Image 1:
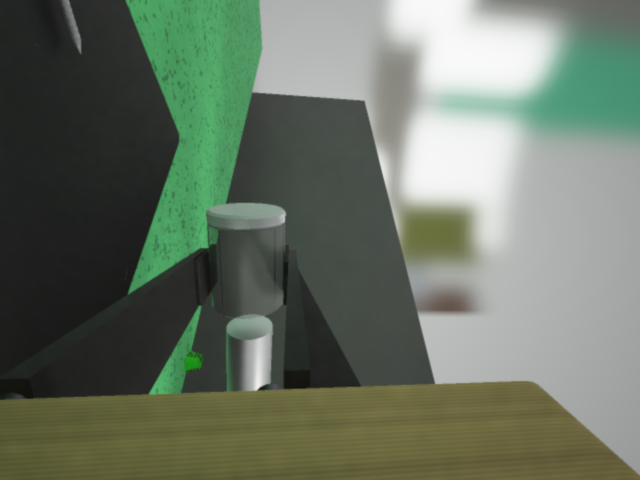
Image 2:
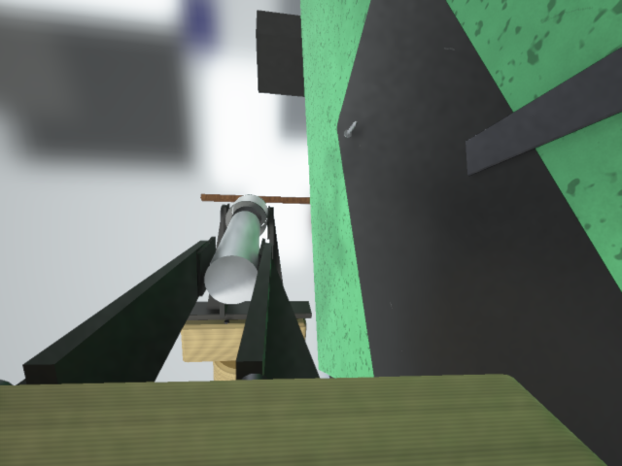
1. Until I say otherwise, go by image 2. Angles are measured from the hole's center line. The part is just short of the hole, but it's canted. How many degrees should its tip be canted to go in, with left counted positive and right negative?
-2°
